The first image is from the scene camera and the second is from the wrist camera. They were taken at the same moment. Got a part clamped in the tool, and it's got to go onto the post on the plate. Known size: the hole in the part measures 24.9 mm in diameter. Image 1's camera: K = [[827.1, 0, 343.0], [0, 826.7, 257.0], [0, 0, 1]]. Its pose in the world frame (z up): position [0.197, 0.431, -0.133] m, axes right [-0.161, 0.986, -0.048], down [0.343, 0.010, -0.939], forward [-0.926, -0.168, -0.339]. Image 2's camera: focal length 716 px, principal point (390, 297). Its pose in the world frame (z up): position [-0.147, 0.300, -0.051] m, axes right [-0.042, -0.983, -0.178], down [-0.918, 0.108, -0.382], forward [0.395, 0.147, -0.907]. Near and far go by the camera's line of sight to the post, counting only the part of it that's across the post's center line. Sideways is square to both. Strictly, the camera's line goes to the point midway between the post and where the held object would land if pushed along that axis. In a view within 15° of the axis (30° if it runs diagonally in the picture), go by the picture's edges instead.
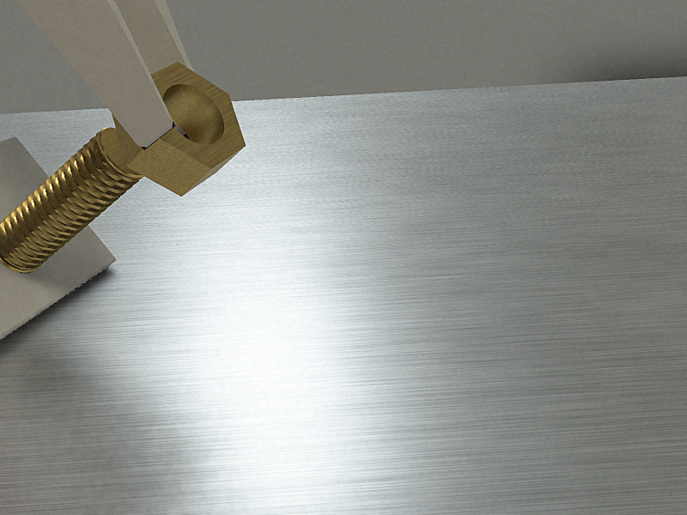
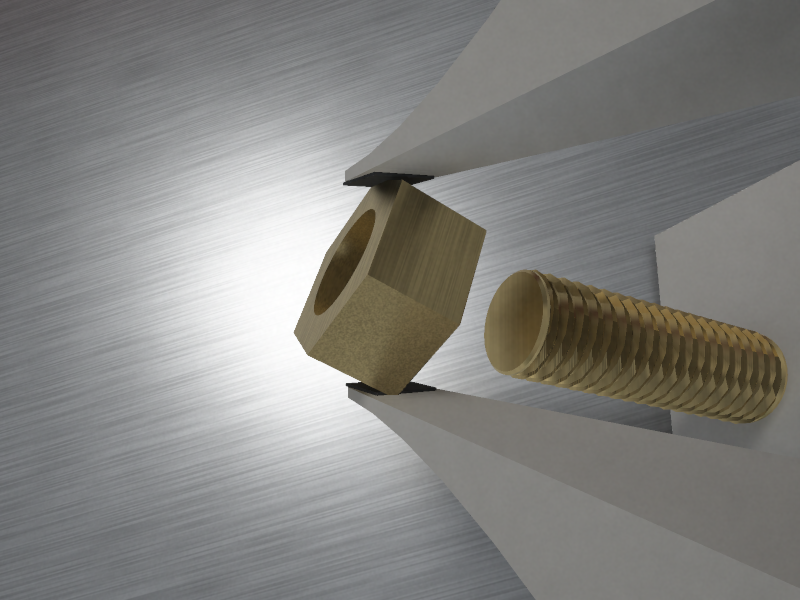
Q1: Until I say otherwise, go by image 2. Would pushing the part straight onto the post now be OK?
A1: Not yet. Swing the part's back end 14° down in the image and 5° towards the camera, pivoting on its leading end. Shift the part 1 mm up in the image and 8 mm towards the camera. Then slide it straight on.
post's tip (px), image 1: (124, 151)
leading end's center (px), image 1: (165, 144)
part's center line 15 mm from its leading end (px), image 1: (186, 122)
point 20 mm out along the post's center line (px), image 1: (159, 120)
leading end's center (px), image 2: (425, 306)
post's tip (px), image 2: (511, 321)
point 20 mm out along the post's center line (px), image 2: (429, 301)
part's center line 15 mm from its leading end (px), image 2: (365, 273)
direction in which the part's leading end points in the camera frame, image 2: [0.84, 0.45, 0.29]
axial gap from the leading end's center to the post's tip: 17 mm
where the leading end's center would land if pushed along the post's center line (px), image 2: (491, 321)
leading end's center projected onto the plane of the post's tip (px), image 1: (135, 169)
